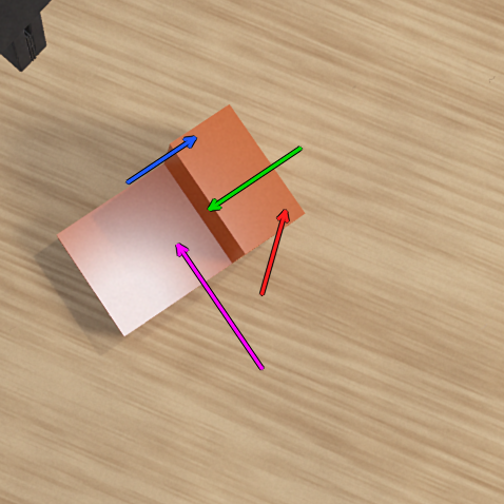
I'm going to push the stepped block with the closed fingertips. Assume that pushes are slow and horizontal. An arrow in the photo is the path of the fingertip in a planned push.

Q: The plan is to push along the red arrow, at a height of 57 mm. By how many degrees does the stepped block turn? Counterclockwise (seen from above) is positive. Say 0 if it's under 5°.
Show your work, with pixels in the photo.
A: The push goes from (262, 293) to (285, 211).
In the photo, it goes mostly up.
The center of mass is at (199, 210). Projected to the push's height, it's at (205, 201).
The push's line passes right of the center of mass.
Pushing up, right of the center of mass, turns it counterclockwise.
Answer: 16
